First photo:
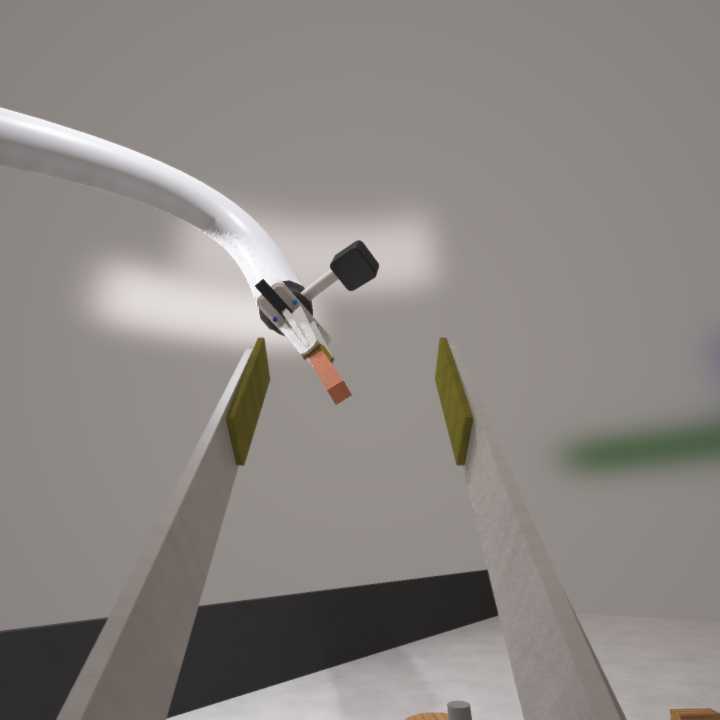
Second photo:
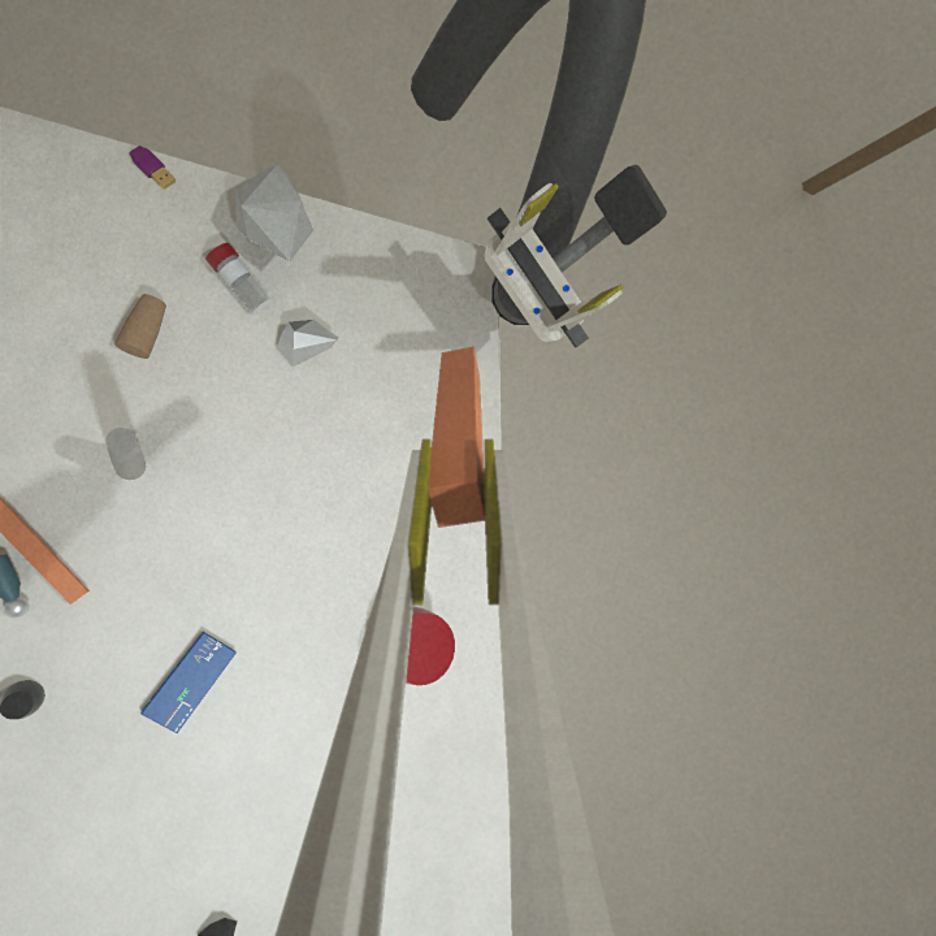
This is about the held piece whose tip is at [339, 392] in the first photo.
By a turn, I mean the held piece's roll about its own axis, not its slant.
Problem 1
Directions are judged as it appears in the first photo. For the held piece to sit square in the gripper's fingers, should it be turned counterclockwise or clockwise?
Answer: Counterclockwise
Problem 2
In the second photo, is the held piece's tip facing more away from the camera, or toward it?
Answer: Away
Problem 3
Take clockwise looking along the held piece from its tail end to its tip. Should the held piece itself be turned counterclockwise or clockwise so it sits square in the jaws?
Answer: Clockwise
